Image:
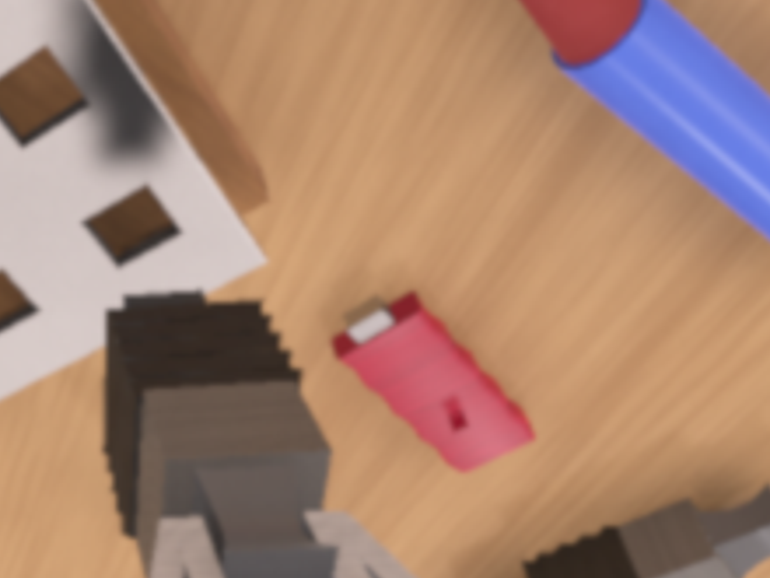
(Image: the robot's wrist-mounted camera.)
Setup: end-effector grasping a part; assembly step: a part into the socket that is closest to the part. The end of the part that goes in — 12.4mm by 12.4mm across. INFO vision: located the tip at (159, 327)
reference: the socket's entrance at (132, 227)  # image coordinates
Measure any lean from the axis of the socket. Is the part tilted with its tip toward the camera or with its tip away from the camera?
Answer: It's tilted 17.5° with its tip away from the camera.

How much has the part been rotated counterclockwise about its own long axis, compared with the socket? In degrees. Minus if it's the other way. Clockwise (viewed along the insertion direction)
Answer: -33.5

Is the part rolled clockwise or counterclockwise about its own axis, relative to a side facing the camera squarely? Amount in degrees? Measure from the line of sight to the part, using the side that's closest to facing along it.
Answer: 20.9 degrees clockwise

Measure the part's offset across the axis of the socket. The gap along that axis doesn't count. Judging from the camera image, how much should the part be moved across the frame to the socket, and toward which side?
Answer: 2 mm toward the left

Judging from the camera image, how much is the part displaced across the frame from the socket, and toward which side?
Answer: 2 mm toward the right

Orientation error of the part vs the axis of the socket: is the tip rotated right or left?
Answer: left

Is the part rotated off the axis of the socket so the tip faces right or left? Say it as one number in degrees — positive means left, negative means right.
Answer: 5.0

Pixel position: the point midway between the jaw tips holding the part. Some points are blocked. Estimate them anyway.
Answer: (246, 556)

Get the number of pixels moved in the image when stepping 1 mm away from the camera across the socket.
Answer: 4.7

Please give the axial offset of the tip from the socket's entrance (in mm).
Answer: 24

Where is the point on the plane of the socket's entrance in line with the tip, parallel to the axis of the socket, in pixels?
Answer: (144, 229)

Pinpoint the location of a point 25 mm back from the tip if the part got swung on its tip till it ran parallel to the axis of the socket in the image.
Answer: (177, 444)
